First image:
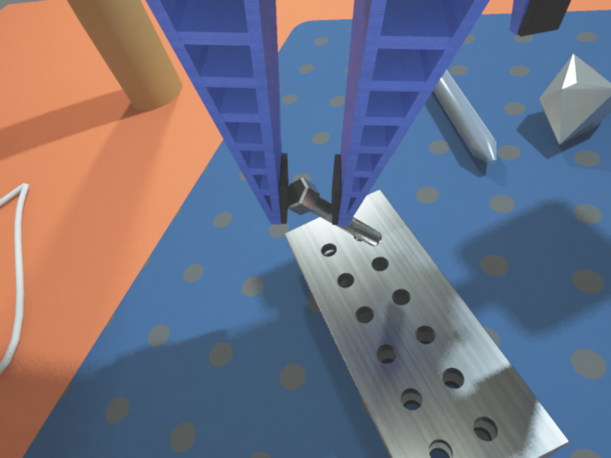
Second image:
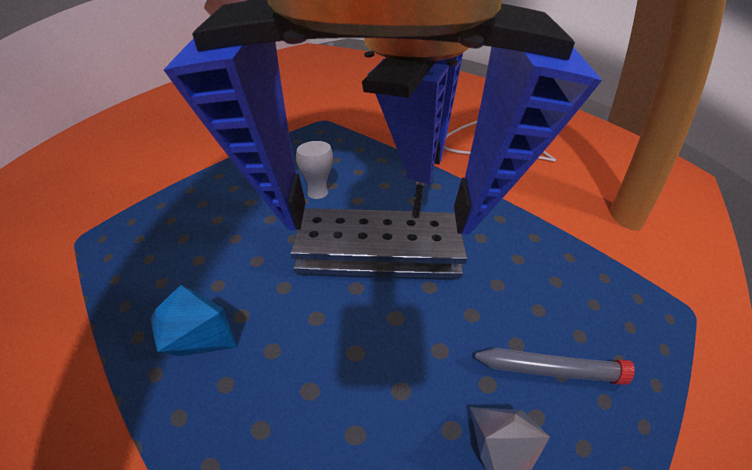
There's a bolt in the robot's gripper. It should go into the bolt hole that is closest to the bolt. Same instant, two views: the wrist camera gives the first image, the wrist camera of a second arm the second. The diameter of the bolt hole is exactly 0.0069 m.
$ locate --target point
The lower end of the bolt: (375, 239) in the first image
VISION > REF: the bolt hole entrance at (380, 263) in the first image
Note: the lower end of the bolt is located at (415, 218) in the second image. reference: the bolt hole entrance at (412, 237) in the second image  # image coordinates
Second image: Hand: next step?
Swing the bolt's upper end 32° nearer to the camera, pivoting on its bottom. Move the bolt 0.6 mm to the left. Then guide it straight in.
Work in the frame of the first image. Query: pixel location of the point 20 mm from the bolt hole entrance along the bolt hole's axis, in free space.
(375, 235)
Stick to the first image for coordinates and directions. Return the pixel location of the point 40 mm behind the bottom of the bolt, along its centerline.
(300, 195)
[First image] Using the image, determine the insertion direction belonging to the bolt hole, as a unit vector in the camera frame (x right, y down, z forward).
[0.22, 0.59, 0.78]
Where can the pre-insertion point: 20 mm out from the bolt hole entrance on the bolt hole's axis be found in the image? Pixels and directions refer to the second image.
(414, 213)
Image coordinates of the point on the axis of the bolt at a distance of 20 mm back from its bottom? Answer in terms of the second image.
(419, 187)
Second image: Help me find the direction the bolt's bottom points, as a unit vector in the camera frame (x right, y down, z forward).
[-0.13, 0.98, 0.17]
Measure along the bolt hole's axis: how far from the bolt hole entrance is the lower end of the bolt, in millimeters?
16.6 mm
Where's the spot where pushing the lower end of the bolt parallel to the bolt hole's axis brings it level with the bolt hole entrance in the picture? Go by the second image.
(413, 237)
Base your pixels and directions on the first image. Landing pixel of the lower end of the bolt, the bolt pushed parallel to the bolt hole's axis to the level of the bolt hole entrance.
(379, 262)
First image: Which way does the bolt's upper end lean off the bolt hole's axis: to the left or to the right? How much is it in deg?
Left, 31°
